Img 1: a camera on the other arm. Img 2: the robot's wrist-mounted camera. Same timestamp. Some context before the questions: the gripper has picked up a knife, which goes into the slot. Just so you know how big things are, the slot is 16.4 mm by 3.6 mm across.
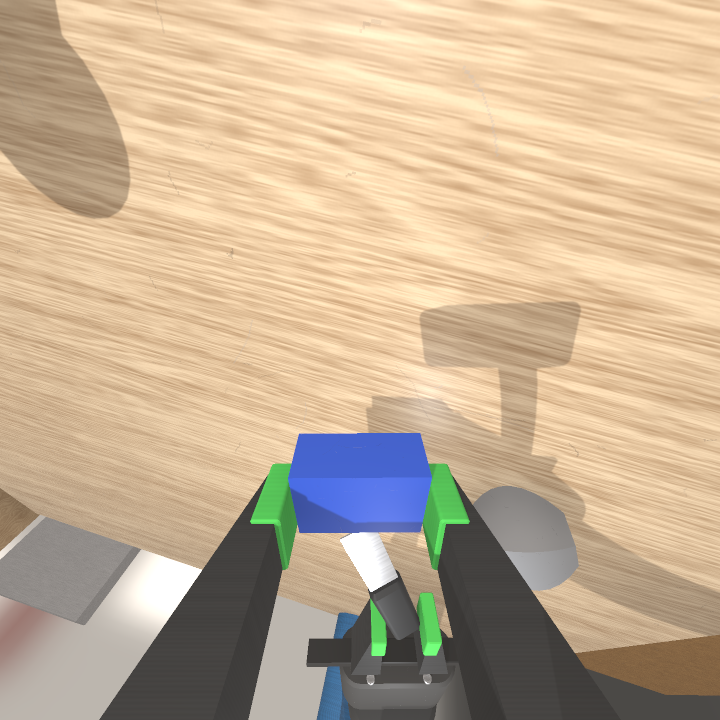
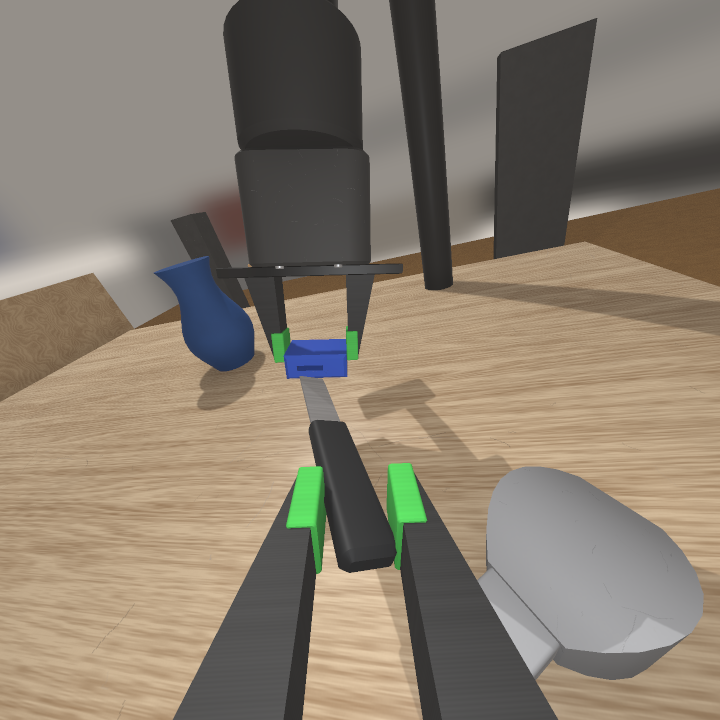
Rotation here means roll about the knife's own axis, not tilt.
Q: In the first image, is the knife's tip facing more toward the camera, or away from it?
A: toward
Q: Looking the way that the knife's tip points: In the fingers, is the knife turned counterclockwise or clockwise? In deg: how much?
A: clockwise, 18 degrees
